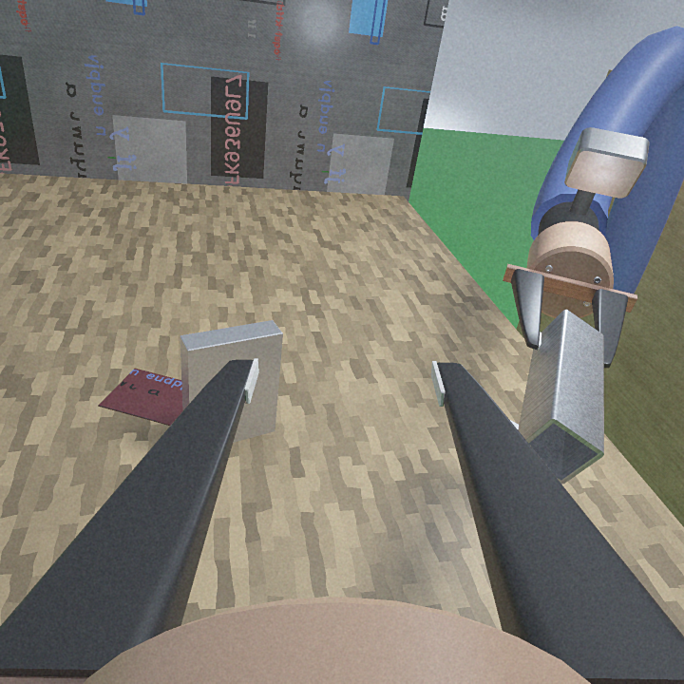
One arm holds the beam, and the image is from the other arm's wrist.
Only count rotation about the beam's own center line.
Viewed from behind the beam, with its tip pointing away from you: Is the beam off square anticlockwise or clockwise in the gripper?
Anticlockwise
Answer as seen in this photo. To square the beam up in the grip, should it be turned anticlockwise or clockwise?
Anticlockwise
